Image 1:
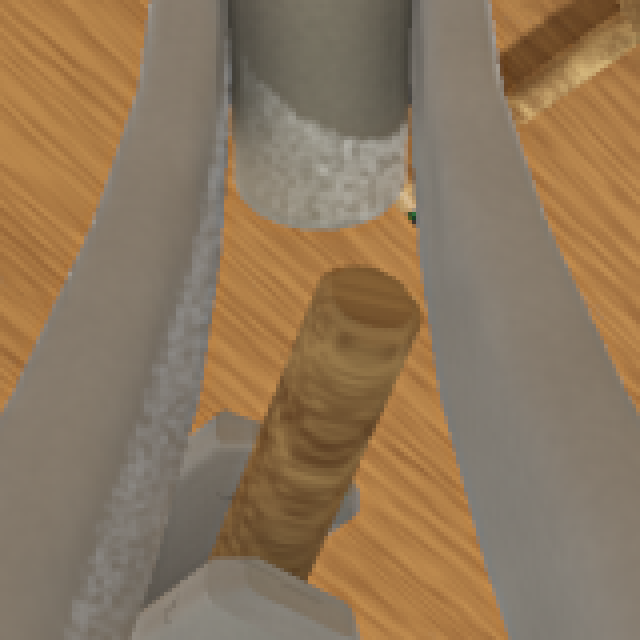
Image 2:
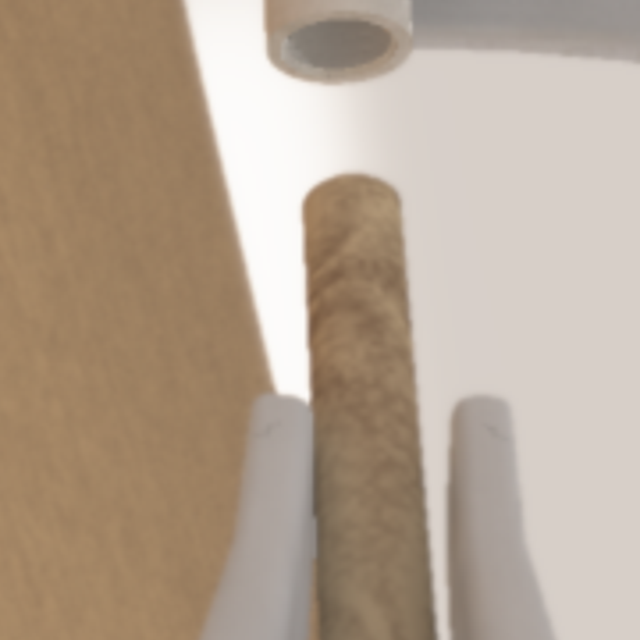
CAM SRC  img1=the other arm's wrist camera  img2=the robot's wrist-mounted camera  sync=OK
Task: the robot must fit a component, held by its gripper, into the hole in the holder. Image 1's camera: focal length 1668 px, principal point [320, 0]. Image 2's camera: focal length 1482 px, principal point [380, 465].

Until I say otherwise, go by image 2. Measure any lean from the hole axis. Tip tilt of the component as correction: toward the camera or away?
As correction, the tip should be tilted 17° toward the camera.

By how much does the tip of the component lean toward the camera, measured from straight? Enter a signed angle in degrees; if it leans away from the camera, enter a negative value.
-17°

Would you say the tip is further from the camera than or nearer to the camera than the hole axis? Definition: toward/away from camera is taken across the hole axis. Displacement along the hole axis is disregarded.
Further

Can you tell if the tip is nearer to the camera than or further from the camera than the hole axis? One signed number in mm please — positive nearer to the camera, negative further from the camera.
-4

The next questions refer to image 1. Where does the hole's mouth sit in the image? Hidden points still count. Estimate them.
[319, 174]

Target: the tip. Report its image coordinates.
[372, 296]

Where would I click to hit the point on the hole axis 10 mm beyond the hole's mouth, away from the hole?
[319, 273]

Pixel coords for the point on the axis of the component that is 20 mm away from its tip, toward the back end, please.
[302, 463]

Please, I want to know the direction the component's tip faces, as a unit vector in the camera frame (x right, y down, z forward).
[0.28, -0.81, -0.52]

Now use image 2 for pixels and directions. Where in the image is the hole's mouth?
[339, 49]

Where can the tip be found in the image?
[350, 198]

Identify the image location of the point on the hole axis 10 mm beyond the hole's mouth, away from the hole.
[345, 155]

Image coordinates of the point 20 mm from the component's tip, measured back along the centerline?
[362, 389]

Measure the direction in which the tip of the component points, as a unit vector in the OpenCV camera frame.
[-0.06, -0.87, 0.49]

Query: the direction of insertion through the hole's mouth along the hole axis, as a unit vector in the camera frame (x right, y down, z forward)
[-0.06, -0.97, 0.22]

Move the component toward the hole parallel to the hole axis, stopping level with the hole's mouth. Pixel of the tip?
[343, 72]

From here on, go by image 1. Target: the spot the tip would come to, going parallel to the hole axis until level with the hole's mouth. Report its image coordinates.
[375, 176]

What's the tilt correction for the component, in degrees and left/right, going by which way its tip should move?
17° left

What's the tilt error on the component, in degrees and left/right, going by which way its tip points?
17° right
